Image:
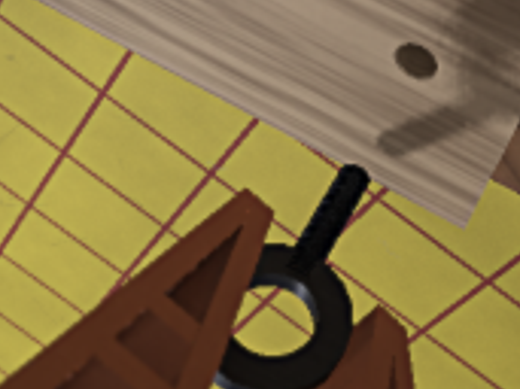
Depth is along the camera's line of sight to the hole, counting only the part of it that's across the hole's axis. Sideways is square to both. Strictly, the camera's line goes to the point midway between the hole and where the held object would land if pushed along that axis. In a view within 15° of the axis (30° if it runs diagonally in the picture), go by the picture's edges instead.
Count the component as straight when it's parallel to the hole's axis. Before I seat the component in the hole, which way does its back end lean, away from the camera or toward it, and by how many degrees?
Toward the camera, by 3 degrees.

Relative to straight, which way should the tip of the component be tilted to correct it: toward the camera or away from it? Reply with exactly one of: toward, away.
toward

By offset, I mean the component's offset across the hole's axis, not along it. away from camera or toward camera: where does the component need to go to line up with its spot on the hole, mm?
toward camera, 18.6 mm

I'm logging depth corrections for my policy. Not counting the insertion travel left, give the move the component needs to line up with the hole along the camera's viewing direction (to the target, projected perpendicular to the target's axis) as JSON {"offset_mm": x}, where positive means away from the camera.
{"offset_mm": -18.6}
